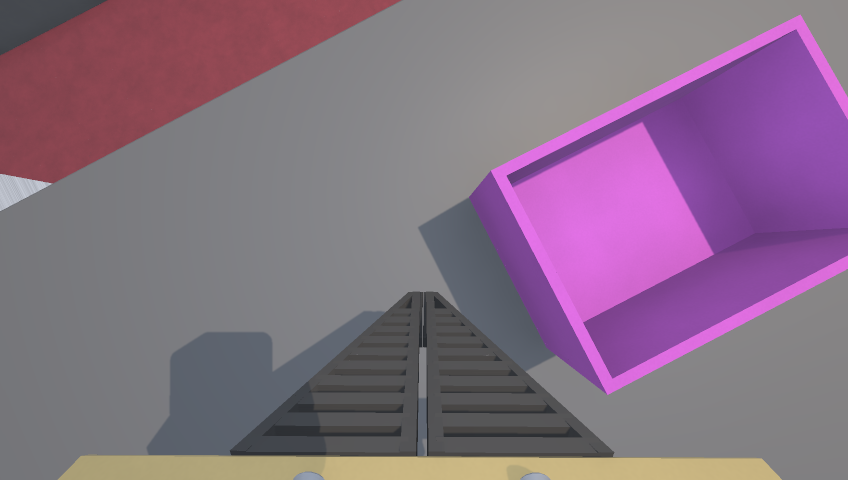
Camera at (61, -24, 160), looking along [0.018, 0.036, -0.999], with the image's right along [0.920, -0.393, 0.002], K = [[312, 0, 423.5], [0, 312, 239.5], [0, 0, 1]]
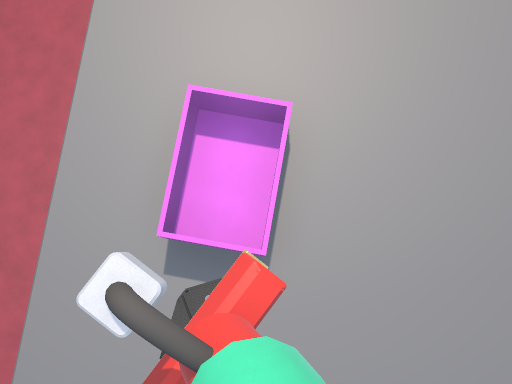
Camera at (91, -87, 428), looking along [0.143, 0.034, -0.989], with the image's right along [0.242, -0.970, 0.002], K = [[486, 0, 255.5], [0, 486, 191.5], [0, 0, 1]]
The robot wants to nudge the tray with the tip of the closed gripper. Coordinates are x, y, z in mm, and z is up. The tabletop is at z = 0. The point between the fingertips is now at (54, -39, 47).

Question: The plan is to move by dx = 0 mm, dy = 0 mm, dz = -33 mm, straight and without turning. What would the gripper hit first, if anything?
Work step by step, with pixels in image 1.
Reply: Path of the gripper's tip: (423, 296) to (423, 286)
Height above the table: 47 mm to 14 mm
Nothing is in the way.
Answer: Nothing

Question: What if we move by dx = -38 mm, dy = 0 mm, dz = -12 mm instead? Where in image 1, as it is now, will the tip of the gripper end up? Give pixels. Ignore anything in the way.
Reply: (334, 330)

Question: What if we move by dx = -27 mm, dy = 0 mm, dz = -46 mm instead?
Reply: (374, 304)
